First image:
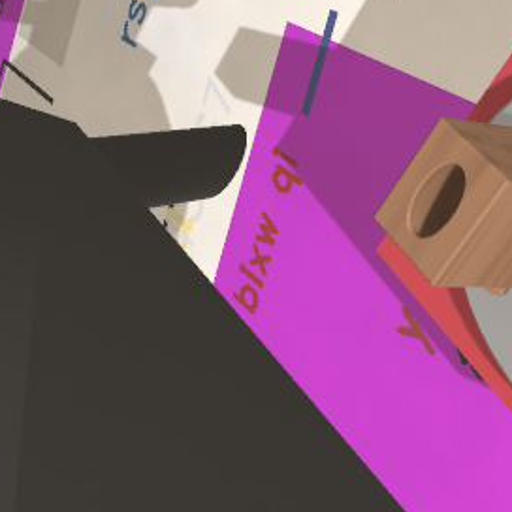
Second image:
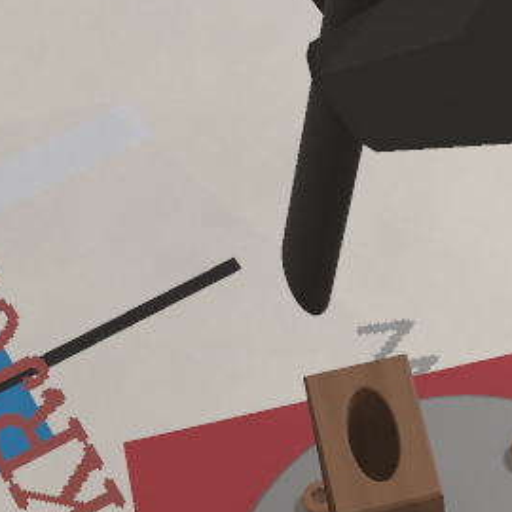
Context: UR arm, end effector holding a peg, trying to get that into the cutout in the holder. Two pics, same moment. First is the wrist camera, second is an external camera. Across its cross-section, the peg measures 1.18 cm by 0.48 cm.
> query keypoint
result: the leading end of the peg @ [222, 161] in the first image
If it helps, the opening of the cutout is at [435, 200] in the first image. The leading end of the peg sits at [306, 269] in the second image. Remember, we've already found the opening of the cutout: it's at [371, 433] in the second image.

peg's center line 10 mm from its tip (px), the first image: [171, 168]
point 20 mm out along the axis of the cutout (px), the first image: [337, 193]
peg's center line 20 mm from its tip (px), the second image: [329, 151]
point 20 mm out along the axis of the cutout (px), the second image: [358, 346]
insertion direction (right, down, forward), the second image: [0.01, 0.59, 0.80]
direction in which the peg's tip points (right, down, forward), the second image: [-0.19, 0.63, 0.75]
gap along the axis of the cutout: 37.4 mm
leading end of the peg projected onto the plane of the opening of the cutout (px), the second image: [336, 440]
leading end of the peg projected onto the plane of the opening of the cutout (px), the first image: [415, 178]

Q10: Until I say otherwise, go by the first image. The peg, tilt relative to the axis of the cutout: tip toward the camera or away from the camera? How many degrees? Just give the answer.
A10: away, 9.5°

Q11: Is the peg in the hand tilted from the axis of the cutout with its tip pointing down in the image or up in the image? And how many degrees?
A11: up, 7.7°

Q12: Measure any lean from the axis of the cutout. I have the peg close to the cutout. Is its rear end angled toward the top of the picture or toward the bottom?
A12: Bottom

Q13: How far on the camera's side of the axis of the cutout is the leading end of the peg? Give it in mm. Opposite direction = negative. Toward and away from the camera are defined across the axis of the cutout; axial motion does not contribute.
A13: -3.1

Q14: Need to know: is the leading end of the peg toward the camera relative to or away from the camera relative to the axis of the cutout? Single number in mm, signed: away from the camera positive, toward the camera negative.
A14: +3.1

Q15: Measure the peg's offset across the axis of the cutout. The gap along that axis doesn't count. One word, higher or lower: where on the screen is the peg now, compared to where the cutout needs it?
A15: higher

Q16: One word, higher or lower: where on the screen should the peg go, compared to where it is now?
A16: lower
